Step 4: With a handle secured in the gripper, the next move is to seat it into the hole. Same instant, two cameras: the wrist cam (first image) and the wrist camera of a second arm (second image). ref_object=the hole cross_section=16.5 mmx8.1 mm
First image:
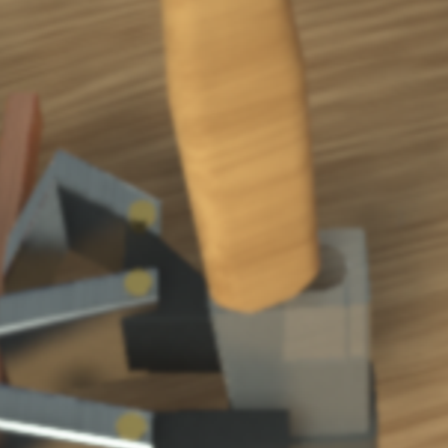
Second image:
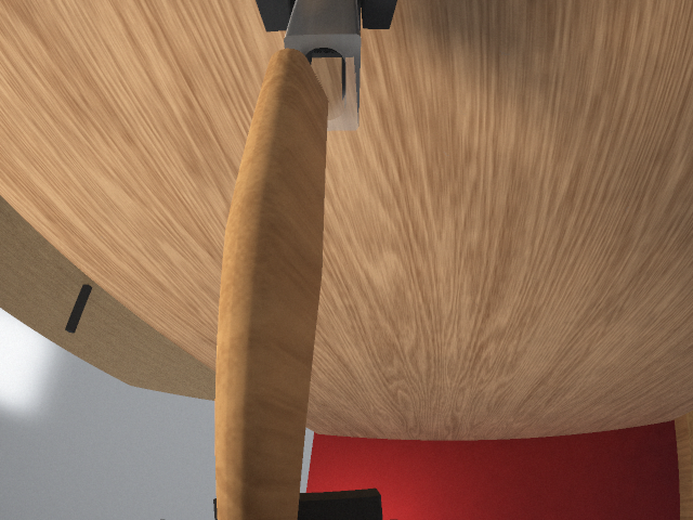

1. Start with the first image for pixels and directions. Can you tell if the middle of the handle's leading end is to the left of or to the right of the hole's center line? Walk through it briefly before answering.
Leading end at x=267, y=293, hole at x=288, y=269
Gap along the axis ≈ 0.1 mm
Pushed straight in, it lands at x=267, y=294
Its miss has a component of 23.8 px to the left
Scale that way ≈ 7.31 px/mm
Offset = 23.8 / 7.31 = 3.3 mm
Answer: left
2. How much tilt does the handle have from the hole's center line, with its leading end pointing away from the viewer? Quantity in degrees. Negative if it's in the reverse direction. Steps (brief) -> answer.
Leading end at x=267, y=293
30 mm back along its center line: x=245, y=140
If it were straight, that would be at x=245, y=140
The difference has a component of 0.0 px toward the viewer
At about 6.28 px/mm, that's 0.0 / 6.28 = 0.0 mm
Its tail end leans asin(0.0 / 30) = 0° that way
Answer: 0
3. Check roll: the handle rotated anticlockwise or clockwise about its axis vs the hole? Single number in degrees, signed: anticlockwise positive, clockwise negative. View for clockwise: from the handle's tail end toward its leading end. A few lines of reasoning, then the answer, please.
Across its leading end, its midline runs from x=236, y=305 to x=298, y=282
Matched to the hole, that would run from x=233, y=296 to x=300, y=291
So it's rolled about 21° anticlockwise
Answer: 21
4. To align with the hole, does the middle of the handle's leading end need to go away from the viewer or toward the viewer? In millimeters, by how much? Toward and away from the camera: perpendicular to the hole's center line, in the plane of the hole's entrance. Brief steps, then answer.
The first image: leading end at x=267, y=293, hole at x=288, y=269
The second image: leading end at x=301, y=73, hole at x=324, y=86
Let g be the gap along the axis, d the offset away from the first image's camera, and s the offset to the right in the first image
s ≈ -3.3 mm
In the first image it looks -3.0 mm out along the axis: 0.6 g + 0.8 d + 0.01 s = -3.0
In the second image it looks -4.3 mm across the axis (right is positive): 0.99 d + 0.16 s = -4.3
Solving: g = 0.1 mm, d = -3.8 mm
Answer: away, 3.8 mm
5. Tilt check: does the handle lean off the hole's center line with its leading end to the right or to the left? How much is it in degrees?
0°
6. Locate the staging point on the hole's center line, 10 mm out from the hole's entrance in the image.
x=283, y=223
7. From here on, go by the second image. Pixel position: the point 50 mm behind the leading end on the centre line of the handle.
x=269, y=340
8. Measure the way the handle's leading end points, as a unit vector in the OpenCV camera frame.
[-0.01, -0.84, 0.55]
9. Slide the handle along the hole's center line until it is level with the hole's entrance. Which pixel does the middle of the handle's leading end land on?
x=301, y=73
